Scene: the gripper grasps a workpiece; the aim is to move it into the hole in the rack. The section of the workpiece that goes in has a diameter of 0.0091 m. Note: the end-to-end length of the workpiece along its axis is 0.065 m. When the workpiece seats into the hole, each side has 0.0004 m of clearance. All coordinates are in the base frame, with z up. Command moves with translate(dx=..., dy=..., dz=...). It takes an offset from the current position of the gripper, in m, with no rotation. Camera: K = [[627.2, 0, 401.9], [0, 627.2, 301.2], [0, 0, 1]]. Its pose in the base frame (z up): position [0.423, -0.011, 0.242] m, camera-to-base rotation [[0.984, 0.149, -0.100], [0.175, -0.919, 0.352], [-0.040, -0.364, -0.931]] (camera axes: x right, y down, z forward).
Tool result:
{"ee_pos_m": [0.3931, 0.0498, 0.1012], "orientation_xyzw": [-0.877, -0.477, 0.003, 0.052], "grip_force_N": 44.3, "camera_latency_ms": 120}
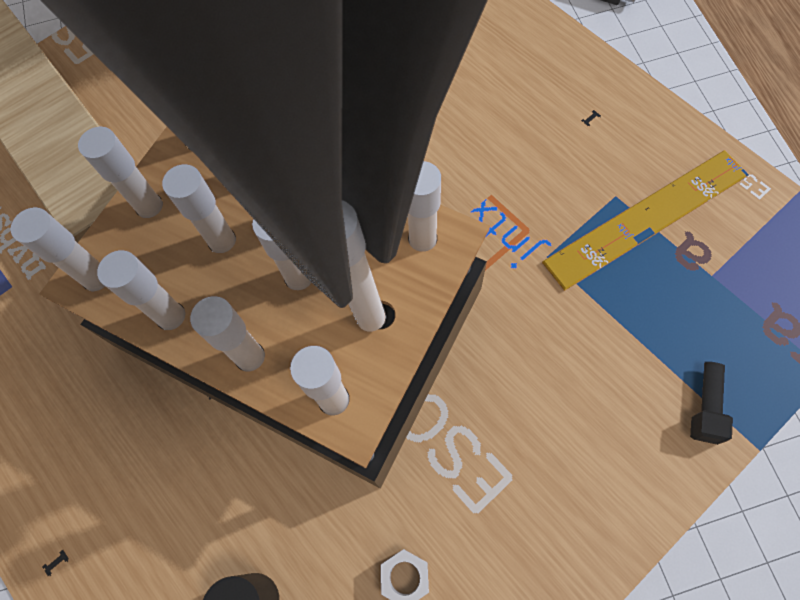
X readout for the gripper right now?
0.3931

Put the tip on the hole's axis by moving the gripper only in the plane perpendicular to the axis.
translate(dx=0.0022, dy=0.0025, dz=0.0000)
